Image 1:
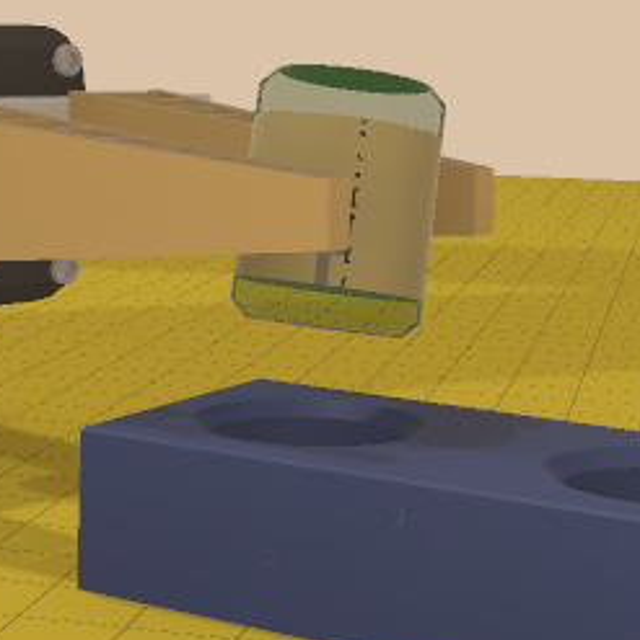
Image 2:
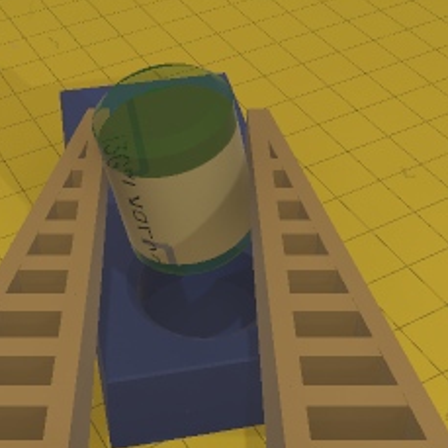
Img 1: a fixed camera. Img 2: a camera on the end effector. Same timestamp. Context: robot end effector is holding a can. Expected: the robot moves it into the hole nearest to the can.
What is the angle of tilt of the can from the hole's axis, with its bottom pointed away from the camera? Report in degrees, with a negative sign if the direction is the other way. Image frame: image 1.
-10
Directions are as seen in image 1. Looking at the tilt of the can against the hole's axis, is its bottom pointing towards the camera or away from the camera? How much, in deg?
towards, 10°
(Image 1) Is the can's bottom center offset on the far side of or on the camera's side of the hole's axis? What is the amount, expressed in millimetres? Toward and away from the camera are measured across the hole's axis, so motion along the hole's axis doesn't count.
far side, 0.7 mm
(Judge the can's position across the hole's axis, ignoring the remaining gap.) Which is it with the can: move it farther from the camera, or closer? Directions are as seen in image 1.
Move it closer to the camera, 0.7 mm.
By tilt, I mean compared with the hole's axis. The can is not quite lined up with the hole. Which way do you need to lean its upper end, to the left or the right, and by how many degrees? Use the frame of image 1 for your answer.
To the left, 6°
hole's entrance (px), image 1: [308, 420]
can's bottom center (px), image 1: [323, 327]
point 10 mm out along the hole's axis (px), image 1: [310, 339]
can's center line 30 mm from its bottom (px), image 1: [353, 87]
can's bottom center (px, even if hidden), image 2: [195, 232]
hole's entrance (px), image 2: [203, 279]
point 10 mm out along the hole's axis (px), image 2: [203, 240]
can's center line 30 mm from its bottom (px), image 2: [160, 104]
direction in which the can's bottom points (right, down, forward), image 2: [0.20, 0.76, 0.62]
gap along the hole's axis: 11.5 mm
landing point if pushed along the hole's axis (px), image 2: [195, 276]
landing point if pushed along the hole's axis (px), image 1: [320, 420]
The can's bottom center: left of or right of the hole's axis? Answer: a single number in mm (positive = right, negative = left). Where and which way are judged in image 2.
-1.5
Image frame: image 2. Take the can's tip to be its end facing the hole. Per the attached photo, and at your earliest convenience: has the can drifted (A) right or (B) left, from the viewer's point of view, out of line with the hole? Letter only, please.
B
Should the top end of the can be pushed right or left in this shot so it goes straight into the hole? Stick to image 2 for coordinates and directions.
Right.
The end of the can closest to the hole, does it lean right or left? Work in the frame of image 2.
It leans right.
